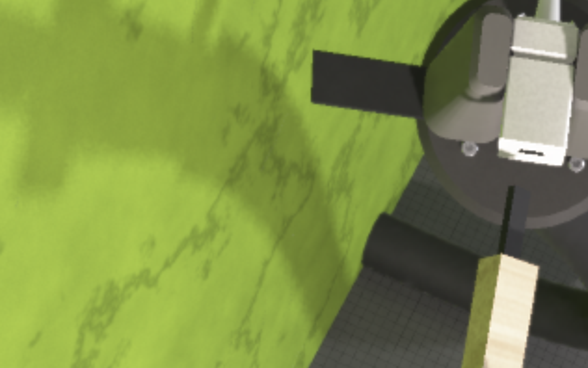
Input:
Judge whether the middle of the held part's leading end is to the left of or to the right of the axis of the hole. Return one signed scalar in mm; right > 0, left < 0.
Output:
-1.1
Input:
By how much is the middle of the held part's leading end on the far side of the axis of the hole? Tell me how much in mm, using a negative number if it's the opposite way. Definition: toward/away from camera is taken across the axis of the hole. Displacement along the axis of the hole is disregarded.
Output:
-0.1
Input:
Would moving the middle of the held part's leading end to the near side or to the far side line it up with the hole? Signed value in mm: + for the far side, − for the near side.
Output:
0.1
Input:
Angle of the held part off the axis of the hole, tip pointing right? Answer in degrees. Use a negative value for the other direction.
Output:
3
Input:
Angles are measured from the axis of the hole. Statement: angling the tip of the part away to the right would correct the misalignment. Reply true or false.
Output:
false
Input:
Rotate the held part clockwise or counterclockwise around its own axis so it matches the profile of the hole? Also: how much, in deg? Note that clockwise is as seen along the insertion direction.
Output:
Can't tell exactly from this view: probably between 6 deg counterclockwise and 40 deg counterclockwise. A closer look or another angle would help.
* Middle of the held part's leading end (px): [521, 189]
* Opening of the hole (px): [531, 152]
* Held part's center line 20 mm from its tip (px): [503, 292]
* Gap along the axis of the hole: 7.2 mm
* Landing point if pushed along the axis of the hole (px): [525, 151]
